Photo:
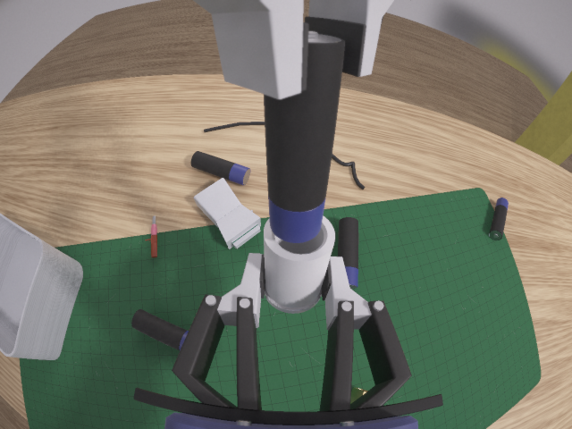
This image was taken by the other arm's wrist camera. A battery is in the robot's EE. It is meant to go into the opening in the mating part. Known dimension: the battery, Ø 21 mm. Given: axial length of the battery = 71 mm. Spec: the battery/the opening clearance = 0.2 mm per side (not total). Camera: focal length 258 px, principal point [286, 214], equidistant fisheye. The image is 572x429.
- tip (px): [295, 223]
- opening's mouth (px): [299, 232]
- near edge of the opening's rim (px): [297, 251]
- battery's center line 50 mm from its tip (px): [301, 105]
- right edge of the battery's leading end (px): [321, 225]
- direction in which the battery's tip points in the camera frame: [-0.01, 0.69, 0.73]
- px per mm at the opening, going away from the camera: 1.7
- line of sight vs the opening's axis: 42 deg
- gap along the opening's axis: 6 mm
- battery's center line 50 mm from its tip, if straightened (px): [306, 103]
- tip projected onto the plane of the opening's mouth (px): [294, 233]
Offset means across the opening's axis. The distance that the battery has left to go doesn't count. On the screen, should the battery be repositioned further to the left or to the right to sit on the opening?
It should be repositioned further to the right.
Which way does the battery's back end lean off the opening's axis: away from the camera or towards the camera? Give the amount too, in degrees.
towards, 3 deg
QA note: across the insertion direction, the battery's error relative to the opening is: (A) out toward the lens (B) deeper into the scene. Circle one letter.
A
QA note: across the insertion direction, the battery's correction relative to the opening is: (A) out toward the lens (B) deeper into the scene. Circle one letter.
B
